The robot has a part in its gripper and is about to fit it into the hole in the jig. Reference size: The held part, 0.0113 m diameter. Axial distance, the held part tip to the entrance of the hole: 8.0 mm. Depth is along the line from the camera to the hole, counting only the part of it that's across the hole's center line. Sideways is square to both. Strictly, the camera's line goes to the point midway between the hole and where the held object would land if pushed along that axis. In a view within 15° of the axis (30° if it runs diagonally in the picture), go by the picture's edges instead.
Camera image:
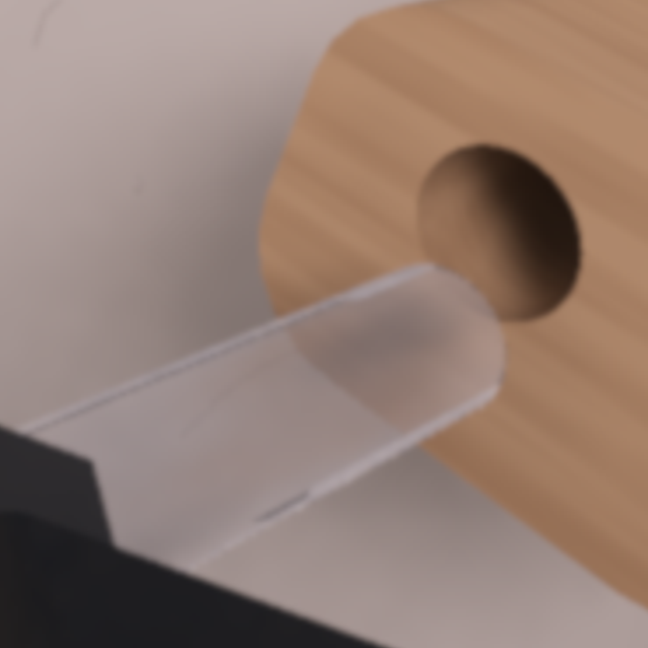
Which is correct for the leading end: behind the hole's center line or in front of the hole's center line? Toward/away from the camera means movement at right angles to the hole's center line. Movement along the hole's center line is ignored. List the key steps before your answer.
Leading end at [442, 336], hole at [496, 232]
Gap along the axis ≈ 8.0 mm
Pushed straight in, it lands at [487, 314]
Its miss has a component of 47.3 px away from the viewer
Scale that way ≈ 10.8 px/mm
Offset = 47.3 / 10.8 = 4.4 mm
Final answer: Behind
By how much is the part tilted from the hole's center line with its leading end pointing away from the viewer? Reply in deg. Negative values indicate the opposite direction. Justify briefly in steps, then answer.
If it were straight, the part would be seen about 31° from end-on
It's seen about 31° from end-on
Its tail end leans 31 - 31 = 0°
Final answer: 0
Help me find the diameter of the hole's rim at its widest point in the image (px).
190
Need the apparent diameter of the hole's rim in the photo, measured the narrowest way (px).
152
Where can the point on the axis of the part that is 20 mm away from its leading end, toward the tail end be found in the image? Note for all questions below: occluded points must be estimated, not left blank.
[314, 397]
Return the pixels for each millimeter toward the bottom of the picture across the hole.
13.4
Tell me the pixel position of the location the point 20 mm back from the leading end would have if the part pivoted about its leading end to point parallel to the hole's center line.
[314, 398]
